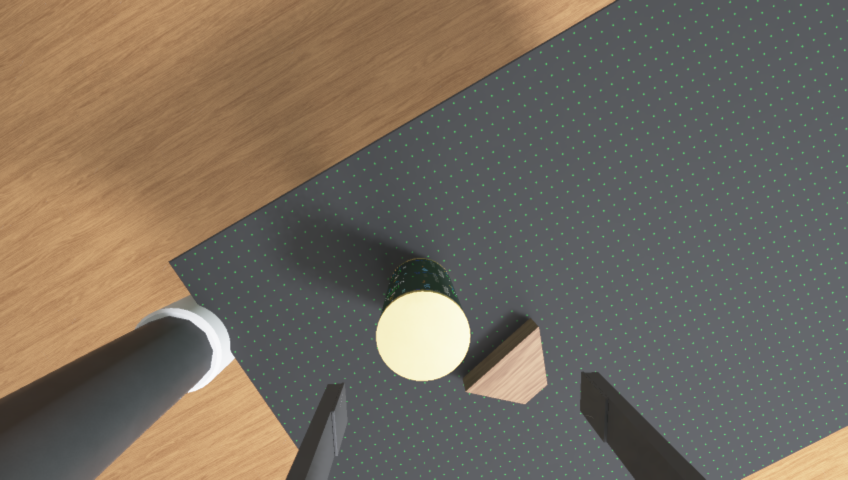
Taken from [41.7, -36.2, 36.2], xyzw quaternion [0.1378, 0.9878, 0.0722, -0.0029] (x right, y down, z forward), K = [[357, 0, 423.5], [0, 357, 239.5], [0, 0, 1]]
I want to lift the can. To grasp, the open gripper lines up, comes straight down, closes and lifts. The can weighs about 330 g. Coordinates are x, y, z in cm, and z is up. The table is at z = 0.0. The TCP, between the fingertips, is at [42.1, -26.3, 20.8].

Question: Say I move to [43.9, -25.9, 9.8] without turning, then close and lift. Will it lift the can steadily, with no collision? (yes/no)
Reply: yes

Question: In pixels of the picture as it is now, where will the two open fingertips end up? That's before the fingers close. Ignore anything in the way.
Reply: [351, 328] and [492, 322]

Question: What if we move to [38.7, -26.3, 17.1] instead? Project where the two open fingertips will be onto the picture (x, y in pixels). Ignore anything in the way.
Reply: [416, 346] and [607, 338]

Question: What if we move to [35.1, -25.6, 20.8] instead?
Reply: [495, 376] and [727, 366]

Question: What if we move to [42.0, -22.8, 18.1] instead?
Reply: [376, 430] and [572, 421]

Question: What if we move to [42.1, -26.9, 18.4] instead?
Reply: [351, 364] and [557, 355]

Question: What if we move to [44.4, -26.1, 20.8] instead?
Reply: [301, 420] and [534, 409]

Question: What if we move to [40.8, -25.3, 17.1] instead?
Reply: [385, 373] and [575, 365]
